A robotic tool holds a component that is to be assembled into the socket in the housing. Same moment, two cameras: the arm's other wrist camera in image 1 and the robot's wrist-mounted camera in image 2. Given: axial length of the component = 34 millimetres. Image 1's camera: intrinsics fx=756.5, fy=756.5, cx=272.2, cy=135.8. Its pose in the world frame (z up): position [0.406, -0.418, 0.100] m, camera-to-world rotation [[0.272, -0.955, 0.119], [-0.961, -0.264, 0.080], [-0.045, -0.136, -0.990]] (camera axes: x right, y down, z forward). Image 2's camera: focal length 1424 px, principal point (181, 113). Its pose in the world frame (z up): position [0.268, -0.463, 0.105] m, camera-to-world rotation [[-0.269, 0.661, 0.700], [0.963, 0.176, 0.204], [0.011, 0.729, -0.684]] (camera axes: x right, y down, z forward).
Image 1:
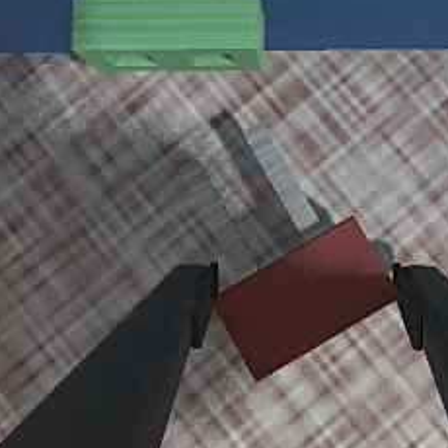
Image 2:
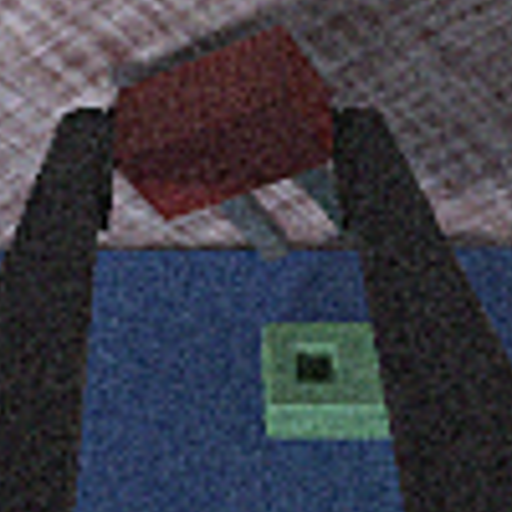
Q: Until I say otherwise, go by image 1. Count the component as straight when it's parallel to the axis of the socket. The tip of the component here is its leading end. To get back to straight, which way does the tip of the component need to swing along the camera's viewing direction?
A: Toward the camera
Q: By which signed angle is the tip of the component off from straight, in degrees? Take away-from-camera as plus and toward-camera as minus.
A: +5°
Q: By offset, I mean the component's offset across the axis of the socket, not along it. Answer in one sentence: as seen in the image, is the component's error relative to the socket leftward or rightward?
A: Its error is rightward.
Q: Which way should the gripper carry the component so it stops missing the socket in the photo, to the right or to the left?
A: It should carry it to the left.
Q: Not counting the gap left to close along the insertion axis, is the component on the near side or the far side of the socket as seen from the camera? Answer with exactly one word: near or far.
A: far
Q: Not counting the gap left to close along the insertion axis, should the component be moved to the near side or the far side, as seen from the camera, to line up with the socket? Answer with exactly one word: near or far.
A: near
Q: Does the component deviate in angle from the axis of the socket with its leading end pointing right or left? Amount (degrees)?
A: 30° left
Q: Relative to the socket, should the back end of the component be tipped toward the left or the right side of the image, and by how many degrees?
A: Toward the left side, 30 degrees
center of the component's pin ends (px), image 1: (220, 147)
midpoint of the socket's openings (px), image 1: (171, 60)
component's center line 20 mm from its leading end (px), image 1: (282, 255)
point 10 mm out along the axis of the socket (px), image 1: (170, 128)
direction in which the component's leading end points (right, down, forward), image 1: [-0.50, -0.85, 0.14]
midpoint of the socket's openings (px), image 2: (358, 362)
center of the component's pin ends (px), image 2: (315, 236)
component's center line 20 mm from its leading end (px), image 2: (249, 156)
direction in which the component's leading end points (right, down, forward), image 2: [0.50, 0.58, 0.64]
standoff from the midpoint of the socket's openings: 11 mm
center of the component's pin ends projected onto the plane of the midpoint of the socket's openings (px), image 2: (310, 282)
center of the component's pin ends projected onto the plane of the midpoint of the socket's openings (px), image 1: (221, 80)
